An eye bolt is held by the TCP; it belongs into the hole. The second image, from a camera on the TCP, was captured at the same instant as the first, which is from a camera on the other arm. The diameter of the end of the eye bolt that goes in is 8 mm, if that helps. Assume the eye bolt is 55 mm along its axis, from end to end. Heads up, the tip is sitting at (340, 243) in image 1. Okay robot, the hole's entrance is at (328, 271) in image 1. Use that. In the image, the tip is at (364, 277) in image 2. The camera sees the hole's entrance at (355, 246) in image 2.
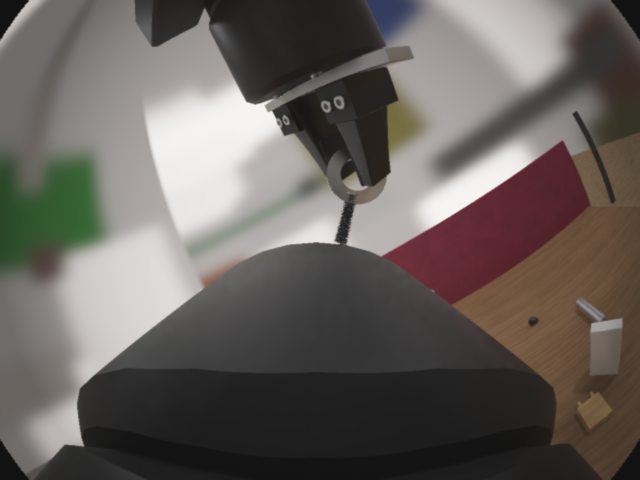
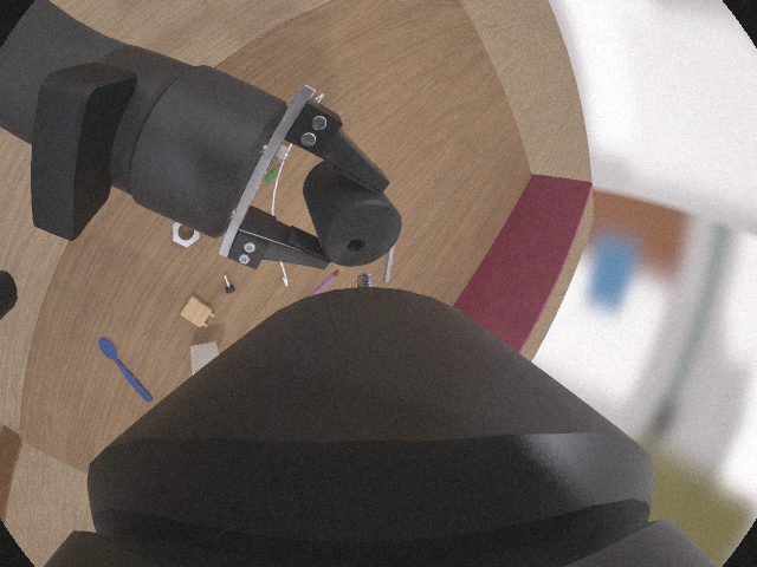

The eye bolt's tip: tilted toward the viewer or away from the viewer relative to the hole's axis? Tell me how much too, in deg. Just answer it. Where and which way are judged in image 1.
15 deg away

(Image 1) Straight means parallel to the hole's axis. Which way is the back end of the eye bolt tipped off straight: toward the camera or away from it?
The back end is tipped toward the camera.

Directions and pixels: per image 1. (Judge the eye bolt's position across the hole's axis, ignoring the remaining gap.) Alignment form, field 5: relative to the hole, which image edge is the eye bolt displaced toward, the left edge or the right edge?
Right edge

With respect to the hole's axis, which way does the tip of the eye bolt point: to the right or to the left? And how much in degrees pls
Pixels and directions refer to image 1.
14 deg left

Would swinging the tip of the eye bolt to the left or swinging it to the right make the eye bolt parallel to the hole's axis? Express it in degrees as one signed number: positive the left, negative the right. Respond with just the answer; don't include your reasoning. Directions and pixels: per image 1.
-14

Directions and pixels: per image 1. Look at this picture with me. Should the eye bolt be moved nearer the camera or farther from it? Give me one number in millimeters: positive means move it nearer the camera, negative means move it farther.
+5 mm

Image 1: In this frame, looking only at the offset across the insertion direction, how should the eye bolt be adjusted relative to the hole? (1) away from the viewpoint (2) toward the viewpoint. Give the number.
2
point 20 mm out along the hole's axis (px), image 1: (328, 233)
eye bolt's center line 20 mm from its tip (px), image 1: (349, 207)
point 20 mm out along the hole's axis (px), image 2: (369, 274)
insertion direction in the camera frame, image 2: [-0.37, -0.73, 0.57]
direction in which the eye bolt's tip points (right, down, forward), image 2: [-0.03, -0.79, 0.61]
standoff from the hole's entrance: 1.5 cm
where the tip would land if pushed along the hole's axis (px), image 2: (354, 257)
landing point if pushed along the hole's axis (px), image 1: (340, 270)

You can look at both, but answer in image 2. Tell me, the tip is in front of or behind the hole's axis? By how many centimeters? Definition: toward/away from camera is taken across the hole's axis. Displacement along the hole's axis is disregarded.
0.7 cm behind

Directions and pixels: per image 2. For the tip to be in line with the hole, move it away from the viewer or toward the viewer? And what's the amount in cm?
0.7 cm toward
